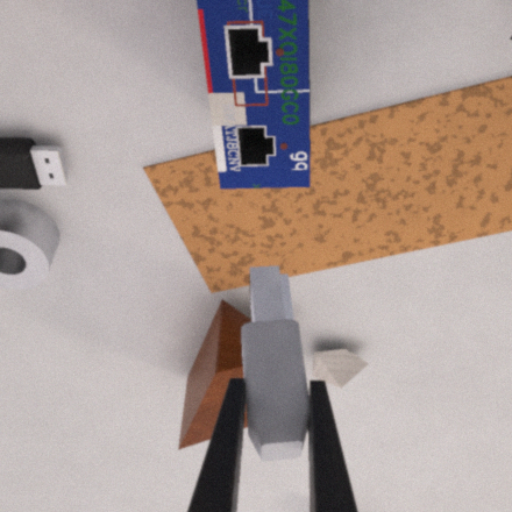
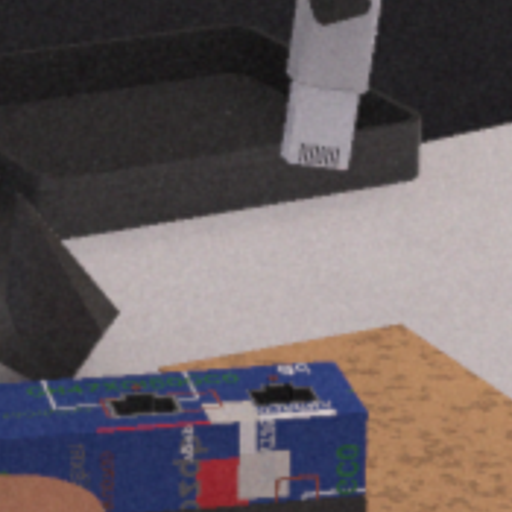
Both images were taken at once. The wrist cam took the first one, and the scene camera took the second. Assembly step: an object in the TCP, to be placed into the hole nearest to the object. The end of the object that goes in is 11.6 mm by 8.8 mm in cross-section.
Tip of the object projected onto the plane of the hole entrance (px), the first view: (268, 164)

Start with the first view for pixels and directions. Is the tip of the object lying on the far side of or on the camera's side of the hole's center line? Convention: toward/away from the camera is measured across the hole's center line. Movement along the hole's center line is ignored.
Far side

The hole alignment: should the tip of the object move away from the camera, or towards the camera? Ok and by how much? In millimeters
5.6 mm towards
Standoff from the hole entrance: 45.9 mm
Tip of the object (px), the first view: (263, 280)
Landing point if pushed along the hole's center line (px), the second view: (308, 386)

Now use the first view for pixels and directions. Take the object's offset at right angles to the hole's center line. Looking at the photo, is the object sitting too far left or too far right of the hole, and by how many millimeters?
Too far right, 4.5 mm

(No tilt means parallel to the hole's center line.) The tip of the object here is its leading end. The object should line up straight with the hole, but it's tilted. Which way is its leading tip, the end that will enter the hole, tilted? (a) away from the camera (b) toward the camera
b

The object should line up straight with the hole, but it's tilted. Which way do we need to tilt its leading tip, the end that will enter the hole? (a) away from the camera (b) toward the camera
a
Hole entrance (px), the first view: (252, 146)
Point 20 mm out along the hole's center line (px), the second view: (285, 300)
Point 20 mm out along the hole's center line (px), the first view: (249, 191)

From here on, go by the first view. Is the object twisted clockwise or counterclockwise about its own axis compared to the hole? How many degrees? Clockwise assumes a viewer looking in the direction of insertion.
4° clockwise
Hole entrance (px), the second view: (283, 396)
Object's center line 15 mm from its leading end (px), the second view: (326, 84)
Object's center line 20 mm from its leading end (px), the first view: (271, 355)
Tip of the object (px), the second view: (314, 162)

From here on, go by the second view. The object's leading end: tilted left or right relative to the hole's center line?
Left

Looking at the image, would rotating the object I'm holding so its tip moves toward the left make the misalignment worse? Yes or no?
Yes
